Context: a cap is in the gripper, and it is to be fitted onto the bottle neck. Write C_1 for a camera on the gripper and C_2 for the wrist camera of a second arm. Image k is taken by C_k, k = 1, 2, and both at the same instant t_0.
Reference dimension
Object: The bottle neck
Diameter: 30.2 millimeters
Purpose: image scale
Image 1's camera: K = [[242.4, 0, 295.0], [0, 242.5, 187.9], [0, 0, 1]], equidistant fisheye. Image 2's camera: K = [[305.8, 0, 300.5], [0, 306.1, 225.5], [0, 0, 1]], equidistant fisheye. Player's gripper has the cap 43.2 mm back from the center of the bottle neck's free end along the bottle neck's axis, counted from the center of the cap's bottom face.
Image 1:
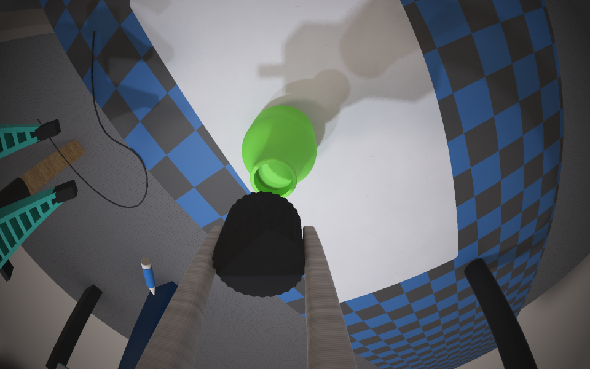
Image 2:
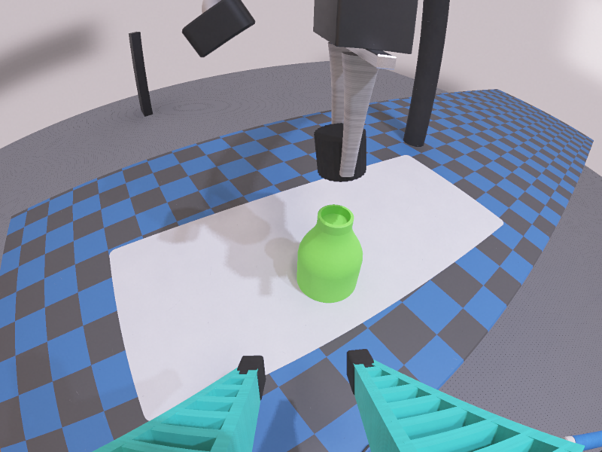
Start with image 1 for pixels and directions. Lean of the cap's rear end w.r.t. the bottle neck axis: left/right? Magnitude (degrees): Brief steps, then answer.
Leading end at (263, 225)
20 mm back along its center line: (260, 250)
If it were straight, that would be at (258, 255)
The difference has a component of 1.4 px right
At about 2.41 px/mm, that's 1.4 / 2.41 = 0.6 mm
Its rear end leans asin(0.6 / 20) = 2° that way, so its leading end points left
Answer: 2 deg right
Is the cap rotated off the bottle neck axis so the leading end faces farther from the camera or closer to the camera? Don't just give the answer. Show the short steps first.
If it were straight, the cap would be seen about 41° from end-on
It's seen about 33° from end-on
Its rear end leans 41 - 33 = 8° closer to the camera, so its leading end points farther from the camera
Answer: farther
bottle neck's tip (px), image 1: (273, 180)
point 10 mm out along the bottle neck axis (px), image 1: (271, 188)
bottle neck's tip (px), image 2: (335, 215)
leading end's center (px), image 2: (341, 169)
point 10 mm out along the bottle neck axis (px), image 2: (337, 205)
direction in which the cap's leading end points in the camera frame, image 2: [0.11, 0.78, 0.62]
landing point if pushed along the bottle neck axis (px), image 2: (336, 215)
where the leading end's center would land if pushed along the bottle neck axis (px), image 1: (272, 180)
